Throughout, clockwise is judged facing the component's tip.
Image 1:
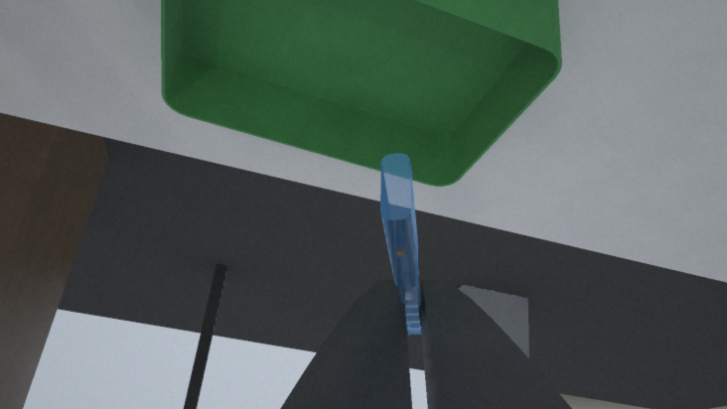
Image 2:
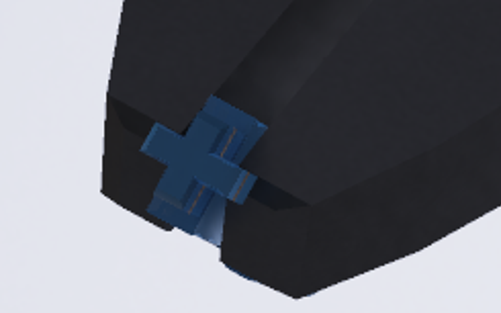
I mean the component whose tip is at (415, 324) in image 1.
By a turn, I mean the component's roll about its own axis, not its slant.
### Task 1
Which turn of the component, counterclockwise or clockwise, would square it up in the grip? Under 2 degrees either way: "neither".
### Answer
neither
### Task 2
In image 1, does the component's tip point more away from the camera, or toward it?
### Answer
Away
